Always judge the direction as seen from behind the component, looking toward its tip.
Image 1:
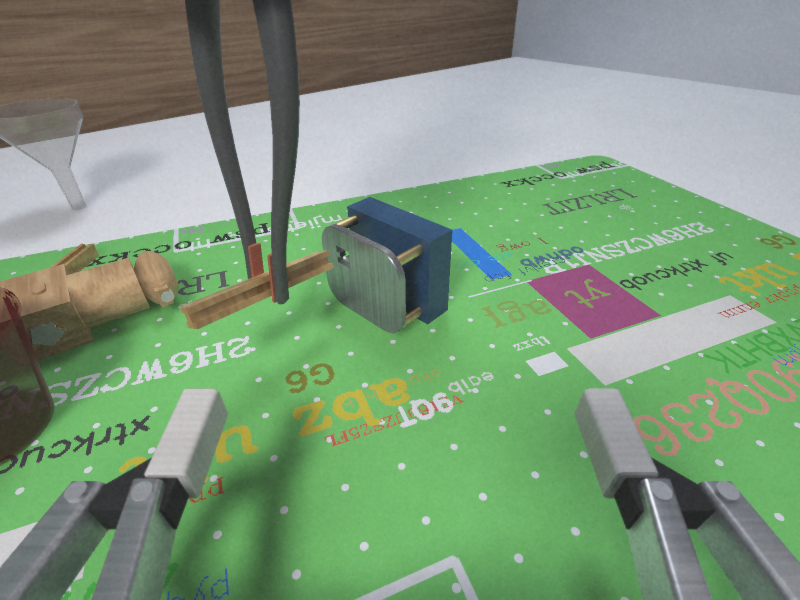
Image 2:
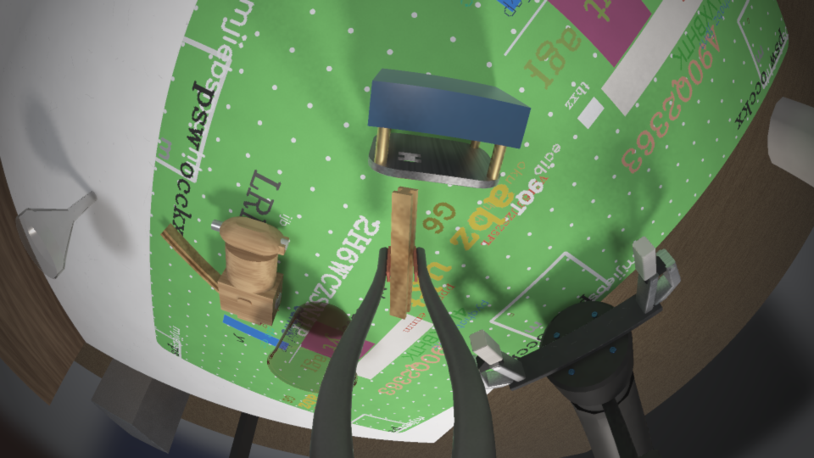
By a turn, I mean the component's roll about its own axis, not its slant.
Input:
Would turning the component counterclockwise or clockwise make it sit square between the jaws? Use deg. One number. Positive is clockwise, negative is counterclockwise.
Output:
22

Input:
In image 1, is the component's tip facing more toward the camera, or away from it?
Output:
away

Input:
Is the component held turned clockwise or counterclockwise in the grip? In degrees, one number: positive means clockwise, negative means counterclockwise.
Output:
-22
